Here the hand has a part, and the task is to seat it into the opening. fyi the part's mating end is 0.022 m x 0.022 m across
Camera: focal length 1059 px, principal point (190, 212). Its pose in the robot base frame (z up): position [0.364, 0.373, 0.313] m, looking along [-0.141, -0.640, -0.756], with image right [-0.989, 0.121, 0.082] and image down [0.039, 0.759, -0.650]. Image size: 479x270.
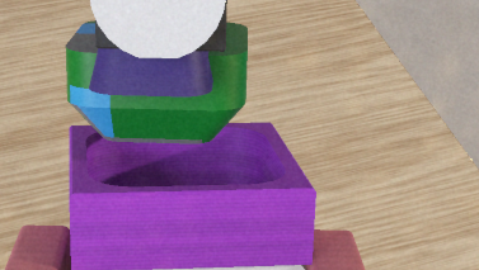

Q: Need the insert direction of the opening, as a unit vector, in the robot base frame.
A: [0.00, 0.48, -0.88]

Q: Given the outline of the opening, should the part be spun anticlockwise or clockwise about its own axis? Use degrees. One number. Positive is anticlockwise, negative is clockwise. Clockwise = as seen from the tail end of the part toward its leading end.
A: +9

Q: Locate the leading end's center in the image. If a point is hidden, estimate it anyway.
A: (160, 127)

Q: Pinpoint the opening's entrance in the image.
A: (181, 154)

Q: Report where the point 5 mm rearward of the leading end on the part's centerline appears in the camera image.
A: (160, 89)

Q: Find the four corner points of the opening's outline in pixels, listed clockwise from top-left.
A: (85, 129), (259, 126), (294, 183), (88, 187)

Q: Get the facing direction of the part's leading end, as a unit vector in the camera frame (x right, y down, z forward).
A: [-0.01, 0.94, 0.35]

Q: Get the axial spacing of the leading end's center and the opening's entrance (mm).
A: 3.8 mm

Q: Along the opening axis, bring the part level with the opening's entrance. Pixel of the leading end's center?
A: (160, 154)

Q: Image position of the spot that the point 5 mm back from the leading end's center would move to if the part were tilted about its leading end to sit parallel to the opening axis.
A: (160, 89)
